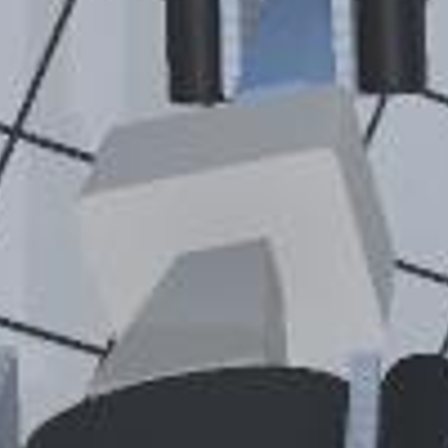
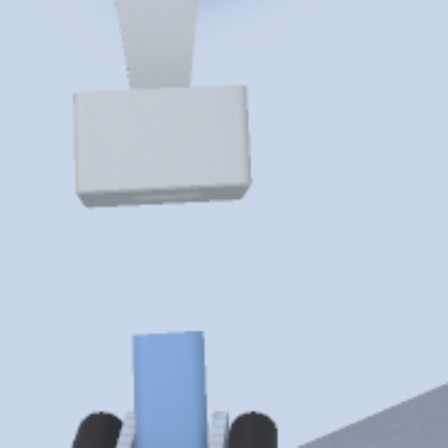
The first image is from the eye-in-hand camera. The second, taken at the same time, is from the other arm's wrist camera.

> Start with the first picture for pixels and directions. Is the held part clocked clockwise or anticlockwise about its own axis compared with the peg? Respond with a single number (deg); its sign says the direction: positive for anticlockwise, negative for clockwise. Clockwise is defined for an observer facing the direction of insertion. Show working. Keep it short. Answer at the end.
Across its leading end, its midline runs from [130, 222] to [373, 174]
Matched to the peg, that would run from [130, 222] to [373, 174]
So it's rolled about 0°
Answer: 0
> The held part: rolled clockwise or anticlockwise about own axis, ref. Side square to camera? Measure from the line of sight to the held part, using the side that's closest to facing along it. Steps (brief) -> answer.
Across its leading end, its midline runs from [130, 222] to [373, 174]
Square to the camera, that would run from [128, 165] to [373, 231]
So it's rolled about 29° anticlockwise
Answer: Anticlockwise
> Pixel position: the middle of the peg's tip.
[277, 112]
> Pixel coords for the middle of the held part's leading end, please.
[251, 198]
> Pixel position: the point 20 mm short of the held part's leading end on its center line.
[215, 328]
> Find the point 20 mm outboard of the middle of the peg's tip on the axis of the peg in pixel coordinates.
[247, 221]
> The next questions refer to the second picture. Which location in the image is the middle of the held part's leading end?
[164, 197]
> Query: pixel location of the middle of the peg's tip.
[168, 332]
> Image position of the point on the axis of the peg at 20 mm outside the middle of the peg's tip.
[161, 167]
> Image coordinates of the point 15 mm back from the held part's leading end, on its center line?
[160, 78]
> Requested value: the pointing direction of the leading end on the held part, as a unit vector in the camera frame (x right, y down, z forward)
[0.07, 0.98, -0.21]
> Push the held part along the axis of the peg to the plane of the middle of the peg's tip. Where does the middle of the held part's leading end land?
[169, 332]
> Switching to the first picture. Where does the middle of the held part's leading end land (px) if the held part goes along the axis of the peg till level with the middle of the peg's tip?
[275, 111]
